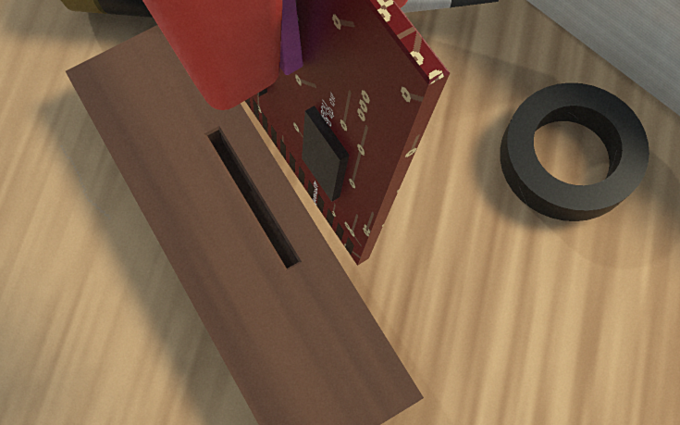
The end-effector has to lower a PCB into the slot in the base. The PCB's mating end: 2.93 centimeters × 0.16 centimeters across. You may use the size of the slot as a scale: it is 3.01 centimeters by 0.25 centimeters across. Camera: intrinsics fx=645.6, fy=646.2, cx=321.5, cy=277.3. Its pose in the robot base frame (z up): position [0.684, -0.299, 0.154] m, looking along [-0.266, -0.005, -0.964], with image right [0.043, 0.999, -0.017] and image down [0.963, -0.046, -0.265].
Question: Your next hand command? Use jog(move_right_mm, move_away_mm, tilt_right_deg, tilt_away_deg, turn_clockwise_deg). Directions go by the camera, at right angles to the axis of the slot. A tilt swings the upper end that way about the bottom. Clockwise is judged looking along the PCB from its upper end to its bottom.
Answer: jog(-7.2, 13.6, -4, 1, 3)
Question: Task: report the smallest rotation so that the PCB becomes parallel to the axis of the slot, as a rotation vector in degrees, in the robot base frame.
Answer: [4, 0, 0]
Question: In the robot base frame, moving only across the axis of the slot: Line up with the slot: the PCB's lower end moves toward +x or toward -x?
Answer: -x
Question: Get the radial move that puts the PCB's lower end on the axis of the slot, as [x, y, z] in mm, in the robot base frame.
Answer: [-12.0, -9.7, 0.0]
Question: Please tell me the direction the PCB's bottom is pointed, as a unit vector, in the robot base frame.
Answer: [0.00, -0.08, -1.00]
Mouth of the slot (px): (251, 196)
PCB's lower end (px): (294, 163)
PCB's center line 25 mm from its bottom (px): (300, 31)
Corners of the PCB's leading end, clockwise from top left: (226, 74), (237, 68), (368, 259), (357, 266)
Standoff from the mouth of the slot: 37.7 mm
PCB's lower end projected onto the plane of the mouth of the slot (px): (307, 256)
